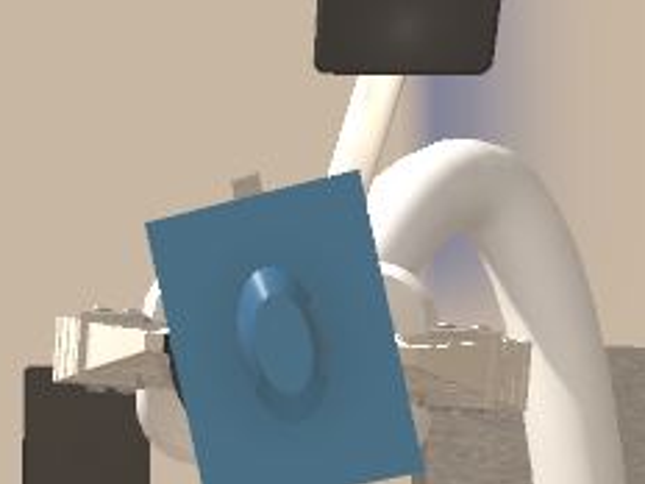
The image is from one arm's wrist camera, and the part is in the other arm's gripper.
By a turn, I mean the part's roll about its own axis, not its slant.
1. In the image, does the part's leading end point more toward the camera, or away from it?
toward
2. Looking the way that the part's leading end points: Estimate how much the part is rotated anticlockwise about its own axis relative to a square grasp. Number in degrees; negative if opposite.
-16.3
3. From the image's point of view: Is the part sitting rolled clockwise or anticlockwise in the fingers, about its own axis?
anticlockwise
